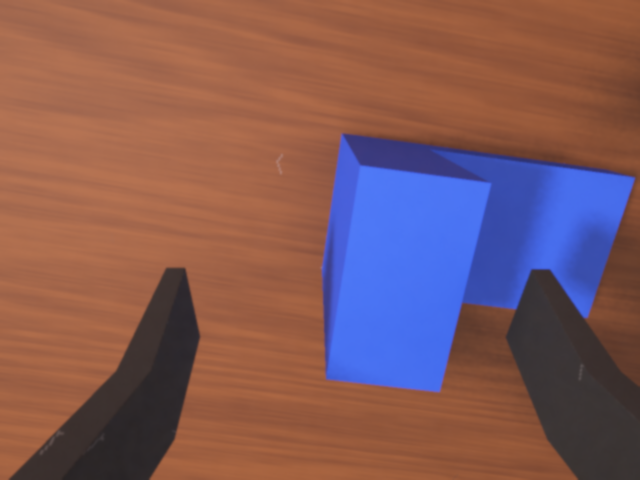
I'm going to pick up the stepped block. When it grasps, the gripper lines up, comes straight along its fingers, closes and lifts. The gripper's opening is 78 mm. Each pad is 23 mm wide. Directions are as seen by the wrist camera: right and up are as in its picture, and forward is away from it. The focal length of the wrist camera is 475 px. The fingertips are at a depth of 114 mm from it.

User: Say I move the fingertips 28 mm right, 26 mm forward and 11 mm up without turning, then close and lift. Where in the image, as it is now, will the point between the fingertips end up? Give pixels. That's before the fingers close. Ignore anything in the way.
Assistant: (442, 257)

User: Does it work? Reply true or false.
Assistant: true

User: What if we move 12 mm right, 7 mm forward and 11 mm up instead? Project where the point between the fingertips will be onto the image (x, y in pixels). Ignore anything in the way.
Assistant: (402, 257)

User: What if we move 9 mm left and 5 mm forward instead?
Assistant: (316, 302)

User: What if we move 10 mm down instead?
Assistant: (355, 345)

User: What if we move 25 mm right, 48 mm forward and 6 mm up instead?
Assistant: (419, 267)
